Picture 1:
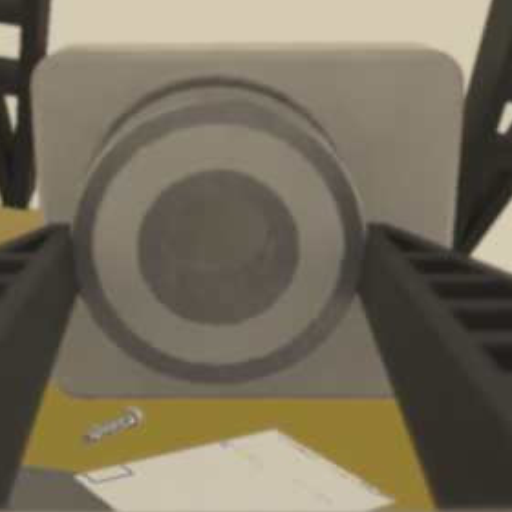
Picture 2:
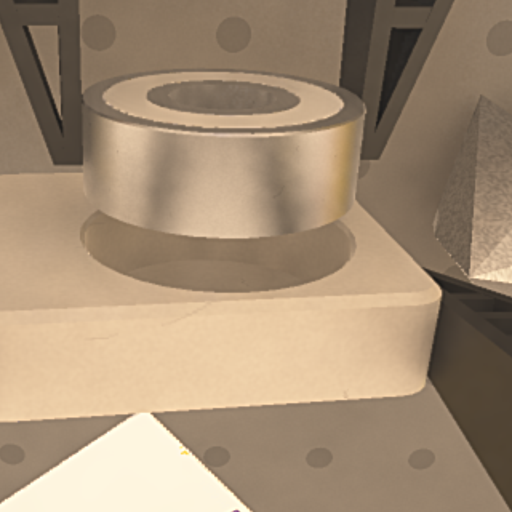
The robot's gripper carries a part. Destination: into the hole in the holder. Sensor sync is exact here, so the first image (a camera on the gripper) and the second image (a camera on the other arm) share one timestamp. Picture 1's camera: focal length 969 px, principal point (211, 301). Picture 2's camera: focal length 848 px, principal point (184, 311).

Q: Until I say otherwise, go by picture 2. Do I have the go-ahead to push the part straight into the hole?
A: Yes. It's lined up and straight, so push it straight in.
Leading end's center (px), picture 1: (217, 224)
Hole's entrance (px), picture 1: (215, 212)
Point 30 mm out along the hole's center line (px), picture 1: (216, 269)
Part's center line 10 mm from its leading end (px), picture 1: (217, 242)
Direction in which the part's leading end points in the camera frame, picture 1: [0.00, -0.33, 0.94]
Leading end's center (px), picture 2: (218, 187)
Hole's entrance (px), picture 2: (217, 232)
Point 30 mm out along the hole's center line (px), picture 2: (226, 35)
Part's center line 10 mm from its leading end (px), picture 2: (221, 122)
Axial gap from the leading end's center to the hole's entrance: 7.6 mm
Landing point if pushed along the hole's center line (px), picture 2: (216, 233)
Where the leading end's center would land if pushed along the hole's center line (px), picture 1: (217, 211)
